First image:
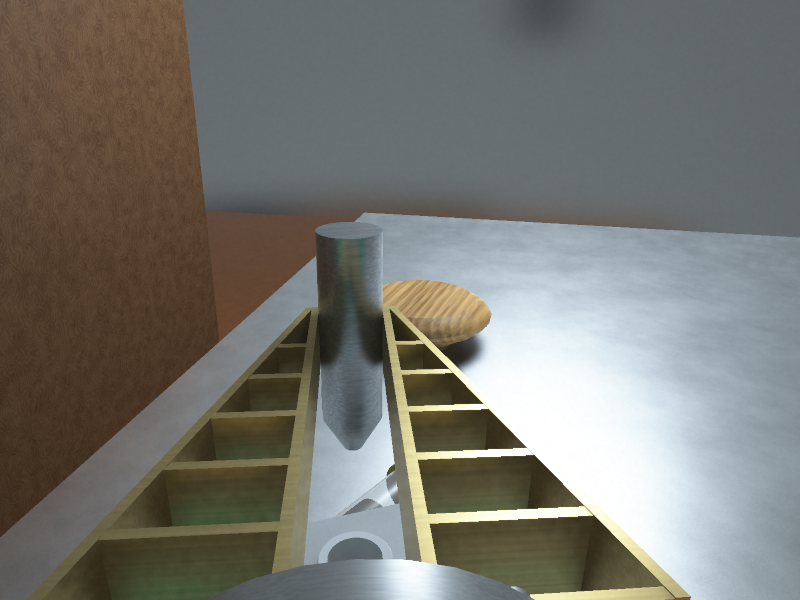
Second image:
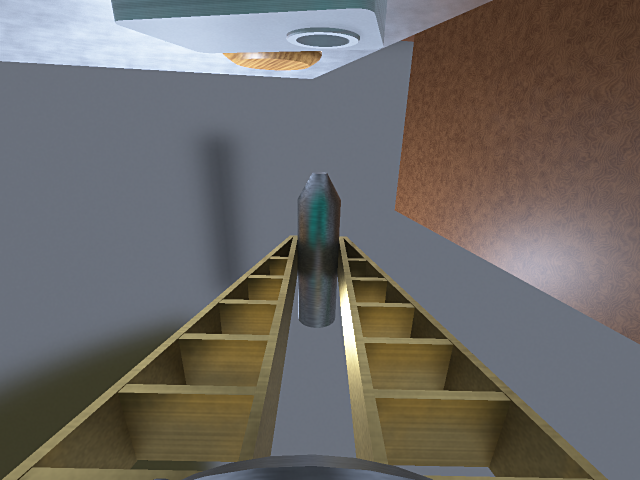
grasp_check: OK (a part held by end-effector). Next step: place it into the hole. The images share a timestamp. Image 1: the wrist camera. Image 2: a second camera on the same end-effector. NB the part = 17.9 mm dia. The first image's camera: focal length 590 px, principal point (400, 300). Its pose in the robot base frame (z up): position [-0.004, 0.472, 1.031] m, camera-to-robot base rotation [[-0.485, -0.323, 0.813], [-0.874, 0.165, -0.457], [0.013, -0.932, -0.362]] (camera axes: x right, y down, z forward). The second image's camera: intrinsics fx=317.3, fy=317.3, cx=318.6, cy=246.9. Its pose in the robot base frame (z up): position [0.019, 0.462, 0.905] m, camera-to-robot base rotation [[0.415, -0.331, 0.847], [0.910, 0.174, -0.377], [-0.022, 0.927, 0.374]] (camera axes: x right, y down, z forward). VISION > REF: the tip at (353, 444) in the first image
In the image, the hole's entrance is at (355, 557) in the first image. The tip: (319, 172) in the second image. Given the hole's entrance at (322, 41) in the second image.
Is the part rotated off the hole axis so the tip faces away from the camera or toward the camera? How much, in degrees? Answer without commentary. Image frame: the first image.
0°
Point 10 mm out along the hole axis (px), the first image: (354, 534)
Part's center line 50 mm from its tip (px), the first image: (350, 291)
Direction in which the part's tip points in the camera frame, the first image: [-0.01, 0.93, 0.36]
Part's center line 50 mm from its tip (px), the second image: (317, 284)
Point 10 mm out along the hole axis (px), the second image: (322, 74)
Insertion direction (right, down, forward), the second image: [0.02, -0.93, -0.37]
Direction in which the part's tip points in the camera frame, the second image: [0.02, -0.93, -0.37]
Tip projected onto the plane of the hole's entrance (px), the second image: (322, 41)
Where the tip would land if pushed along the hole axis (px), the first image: (355, 557)
